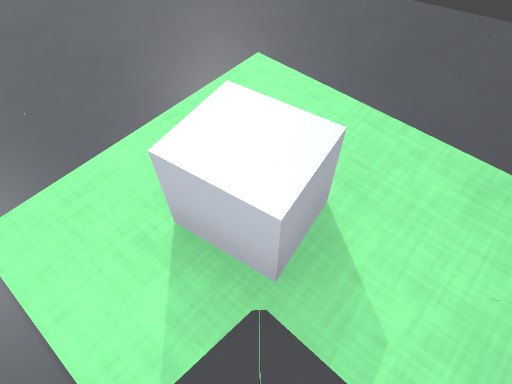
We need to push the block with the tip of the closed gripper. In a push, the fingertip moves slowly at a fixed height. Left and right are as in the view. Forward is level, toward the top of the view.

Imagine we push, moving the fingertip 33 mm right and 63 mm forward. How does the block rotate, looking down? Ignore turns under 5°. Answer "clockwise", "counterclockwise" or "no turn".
no turn

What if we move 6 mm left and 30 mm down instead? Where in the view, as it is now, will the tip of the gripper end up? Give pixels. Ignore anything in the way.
[247, 343]

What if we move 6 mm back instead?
[259, 341]

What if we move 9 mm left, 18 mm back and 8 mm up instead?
[235, 368]
